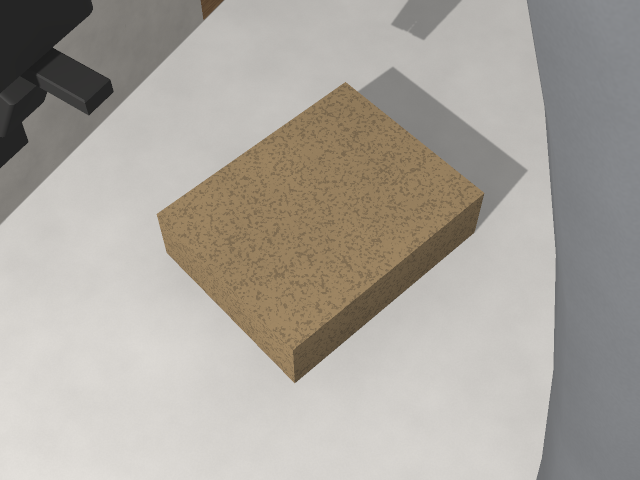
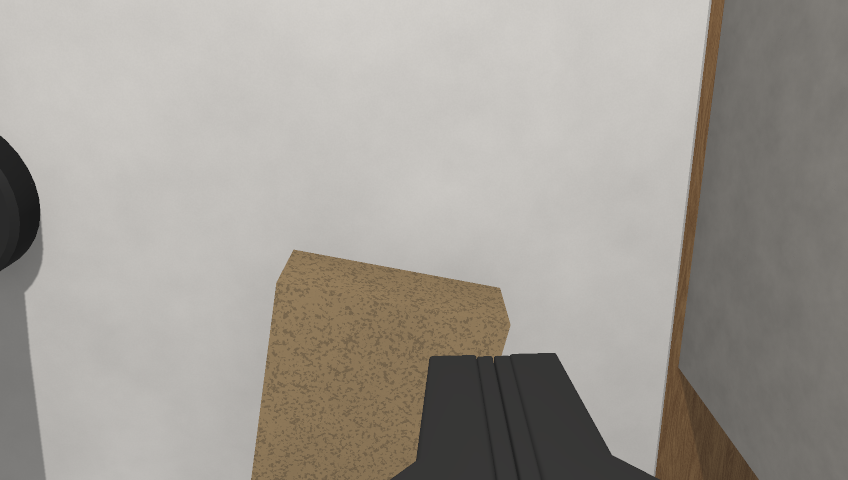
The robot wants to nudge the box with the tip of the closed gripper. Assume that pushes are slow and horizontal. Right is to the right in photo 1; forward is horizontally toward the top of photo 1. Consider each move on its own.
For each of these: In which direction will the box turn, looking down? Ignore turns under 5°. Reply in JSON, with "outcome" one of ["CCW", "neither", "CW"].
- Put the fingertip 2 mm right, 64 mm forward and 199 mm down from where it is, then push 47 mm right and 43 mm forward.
{"outcome": "CW"}
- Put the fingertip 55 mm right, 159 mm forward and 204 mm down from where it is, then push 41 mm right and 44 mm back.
{"outcome": "neither"}
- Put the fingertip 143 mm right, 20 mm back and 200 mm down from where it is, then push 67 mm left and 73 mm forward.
{"outcome": "CW"}
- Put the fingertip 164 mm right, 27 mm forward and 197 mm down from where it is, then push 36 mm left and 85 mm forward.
{"outcome": "CCW"}
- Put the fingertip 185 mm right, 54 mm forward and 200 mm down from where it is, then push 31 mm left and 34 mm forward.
{"outcome": "CCW"}
